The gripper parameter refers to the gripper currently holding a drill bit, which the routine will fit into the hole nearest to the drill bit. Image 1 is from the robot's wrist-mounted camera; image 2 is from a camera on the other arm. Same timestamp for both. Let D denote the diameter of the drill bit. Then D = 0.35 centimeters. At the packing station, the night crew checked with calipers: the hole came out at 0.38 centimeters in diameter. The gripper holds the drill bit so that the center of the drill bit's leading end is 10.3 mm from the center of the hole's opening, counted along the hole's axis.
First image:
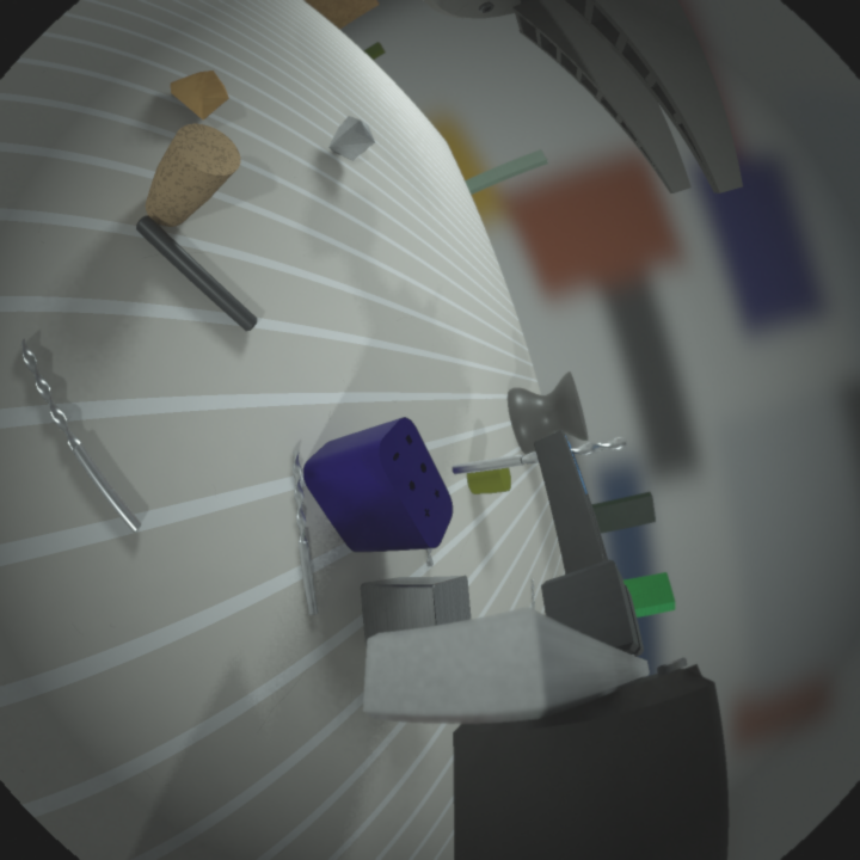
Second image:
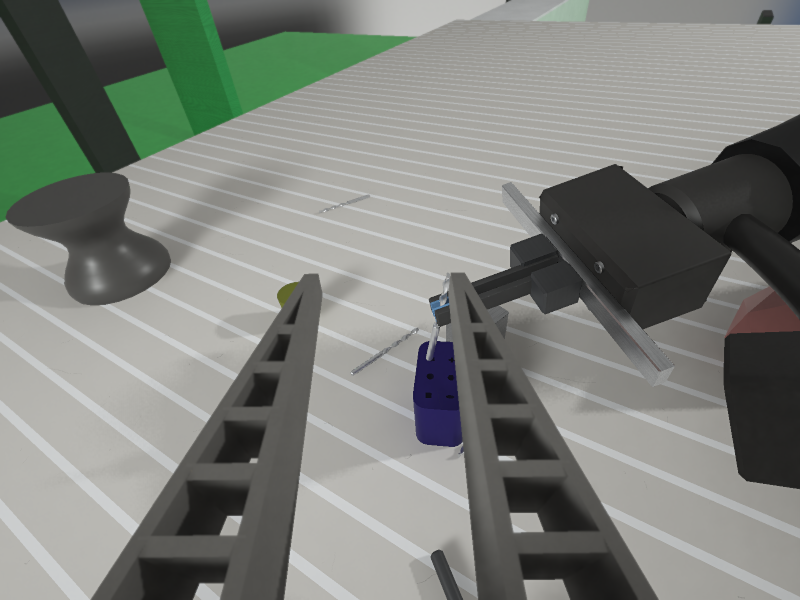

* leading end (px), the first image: (454, 469)
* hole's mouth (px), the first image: (423, 468)
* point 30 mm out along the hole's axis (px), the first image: (504, 449)
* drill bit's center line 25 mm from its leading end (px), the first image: (521, 459)
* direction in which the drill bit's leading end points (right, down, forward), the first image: [-0.78, 0.18, 0.60]
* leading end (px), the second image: (429, 358)
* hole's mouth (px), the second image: (430, 376)
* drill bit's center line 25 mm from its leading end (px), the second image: (436, 326)
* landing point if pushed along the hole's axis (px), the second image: (429, 370)
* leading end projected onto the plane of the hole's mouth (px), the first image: (428, 475)

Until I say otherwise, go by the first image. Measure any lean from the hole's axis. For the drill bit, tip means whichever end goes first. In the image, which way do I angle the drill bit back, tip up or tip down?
Tip down

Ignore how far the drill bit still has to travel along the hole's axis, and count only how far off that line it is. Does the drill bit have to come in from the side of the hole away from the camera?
Yes

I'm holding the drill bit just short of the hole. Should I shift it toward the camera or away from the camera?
I should shift it toward the camera.

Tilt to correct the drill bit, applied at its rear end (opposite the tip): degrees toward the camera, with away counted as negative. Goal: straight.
-9°

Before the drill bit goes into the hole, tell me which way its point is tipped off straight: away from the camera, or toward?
Away
